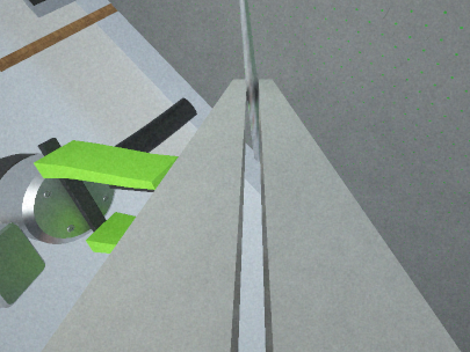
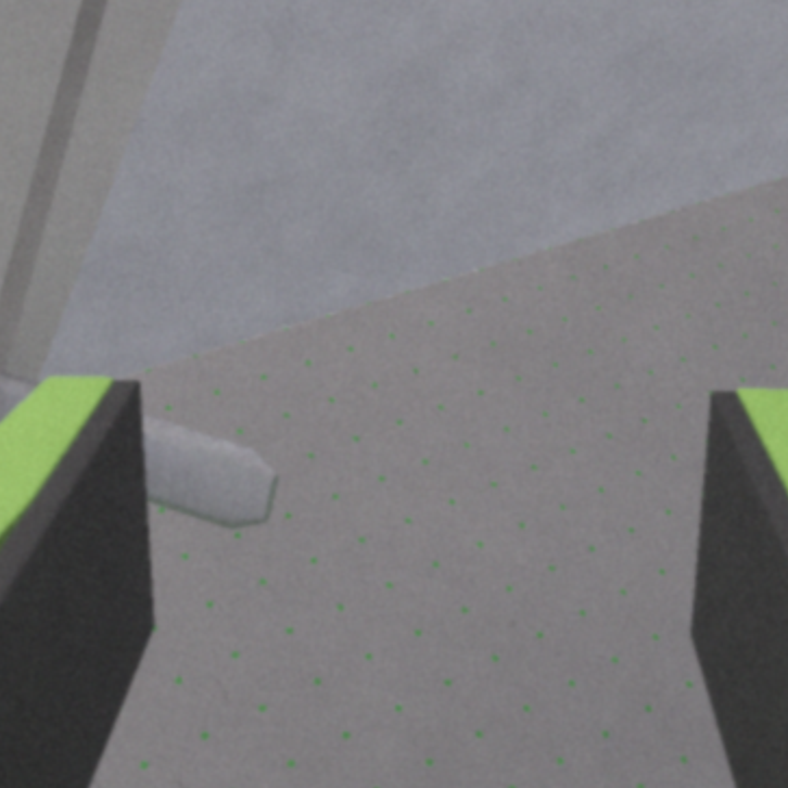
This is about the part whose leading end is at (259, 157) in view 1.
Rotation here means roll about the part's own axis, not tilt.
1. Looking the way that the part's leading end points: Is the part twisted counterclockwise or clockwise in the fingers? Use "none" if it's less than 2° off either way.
Clockwise
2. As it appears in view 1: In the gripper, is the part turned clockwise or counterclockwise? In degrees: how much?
Clockwise, 11.4°
